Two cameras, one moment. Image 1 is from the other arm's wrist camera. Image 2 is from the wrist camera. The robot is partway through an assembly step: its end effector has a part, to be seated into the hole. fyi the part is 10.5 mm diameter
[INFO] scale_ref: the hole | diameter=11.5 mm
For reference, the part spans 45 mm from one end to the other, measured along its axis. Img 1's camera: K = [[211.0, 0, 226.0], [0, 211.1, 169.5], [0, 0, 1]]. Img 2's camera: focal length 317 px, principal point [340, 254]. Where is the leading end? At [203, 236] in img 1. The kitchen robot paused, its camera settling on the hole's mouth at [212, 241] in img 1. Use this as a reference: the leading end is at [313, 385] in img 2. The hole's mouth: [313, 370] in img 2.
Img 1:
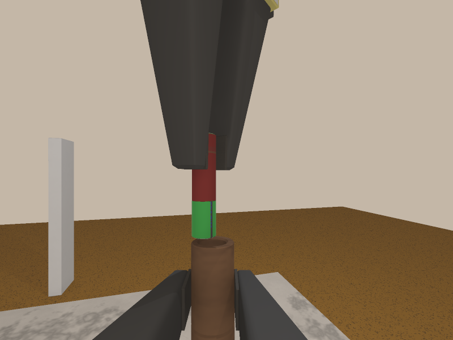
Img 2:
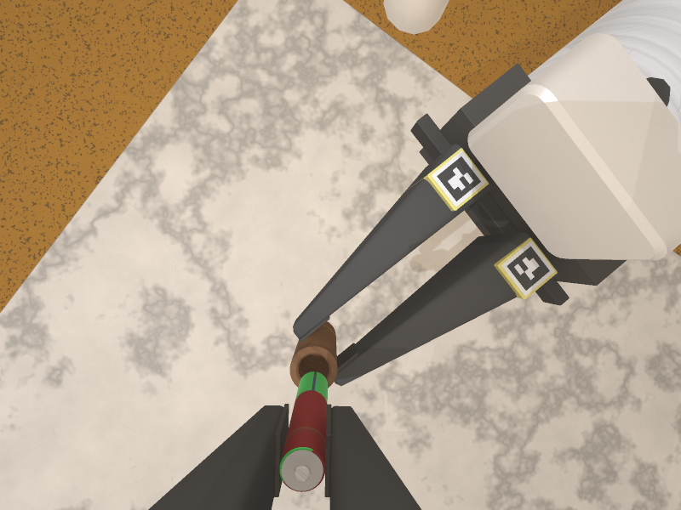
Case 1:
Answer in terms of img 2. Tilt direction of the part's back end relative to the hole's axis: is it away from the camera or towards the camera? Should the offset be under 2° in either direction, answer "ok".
ok

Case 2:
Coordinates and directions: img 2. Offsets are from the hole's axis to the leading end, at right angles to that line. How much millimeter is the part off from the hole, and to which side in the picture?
0.7 mm to the right

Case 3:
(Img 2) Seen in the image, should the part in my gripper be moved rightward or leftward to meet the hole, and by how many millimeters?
Leftward, 0.7 mm

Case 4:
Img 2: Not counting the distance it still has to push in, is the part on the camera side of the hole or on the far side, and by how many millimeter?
On the far side, 5.0 mm.

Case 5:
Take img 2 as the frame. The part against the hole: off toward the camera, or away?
away

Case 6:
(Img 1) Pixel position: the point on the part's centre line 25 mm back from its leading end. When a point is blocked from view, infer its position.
[204, 178]

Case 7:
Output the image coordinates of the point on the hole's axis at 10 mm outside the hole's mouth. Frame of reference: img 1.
[212, 217]

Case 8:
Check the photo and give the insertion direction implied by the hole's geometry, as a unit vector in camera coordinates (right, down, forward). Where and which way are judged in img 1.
[0.01, 1.00, -0.05]

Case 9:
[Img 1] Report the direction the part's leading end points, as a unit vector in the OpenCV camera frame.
[0.00, 1.00, -0.04]

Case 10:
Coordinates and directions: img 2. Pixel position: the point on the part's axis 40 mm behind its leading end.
[303, 458]

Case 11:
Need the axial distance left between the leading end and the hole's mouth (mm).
1.4 mm

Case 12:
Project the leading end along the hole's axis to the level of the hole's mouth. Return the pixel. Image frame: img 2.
[313, 383]

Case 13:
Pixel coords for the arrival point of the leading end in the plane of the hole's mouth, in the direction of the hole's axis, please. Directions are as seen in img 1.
[203, 239]
